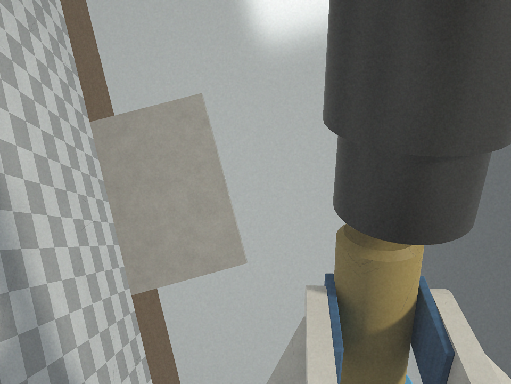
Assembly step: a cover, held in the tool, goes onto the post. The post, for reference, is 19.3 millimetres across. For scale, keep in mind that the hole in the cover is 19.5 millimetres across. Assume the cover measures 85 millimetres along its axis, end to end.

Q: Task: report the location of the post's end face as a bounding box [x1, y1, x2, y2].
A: [343, 216, 417, 250]
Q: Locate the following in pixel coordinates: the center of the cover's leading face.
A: (401, 207)
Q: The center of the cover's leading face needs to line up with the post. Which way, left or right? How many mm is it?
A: 3.9 mm left
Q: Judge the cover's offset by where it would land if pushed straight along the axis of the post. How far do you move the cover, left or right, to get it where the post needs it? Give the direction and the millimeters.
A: 3.9 mm left
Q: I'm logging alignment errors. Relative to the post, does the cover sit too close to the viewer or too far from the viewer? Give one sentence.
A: It sits too close to the viewer.
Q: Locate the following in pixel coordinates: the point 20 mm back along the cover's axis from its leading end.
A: (415, 115)
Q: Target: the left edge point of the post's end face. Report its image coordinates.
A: (343, 227)
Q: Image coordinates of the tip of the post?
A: (379, 232)
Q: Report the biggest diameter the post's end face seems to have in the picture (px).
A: 74
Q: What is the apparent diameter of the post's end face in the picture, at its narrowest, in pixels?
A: 34
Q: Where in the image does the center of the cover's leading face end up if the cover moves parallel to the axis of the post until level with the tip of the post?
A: (397, 241)
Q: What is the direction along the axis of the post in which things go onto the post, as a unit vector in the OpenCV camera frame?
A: [0.03, 0.91, 0.40]
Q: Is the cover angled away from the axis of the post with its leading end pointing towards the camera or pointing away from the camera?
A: Away
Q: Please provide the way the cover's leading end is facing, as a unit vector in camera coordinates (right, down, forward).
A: [0.02, 0.89, 0.46]
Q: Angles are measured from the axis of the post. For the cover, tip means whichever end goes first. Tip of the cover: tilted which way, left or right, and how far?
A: 2° to the left
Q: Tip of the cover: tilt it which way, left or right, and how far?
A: 2° to the right
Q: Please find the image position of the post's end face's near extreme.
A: (377, 250)
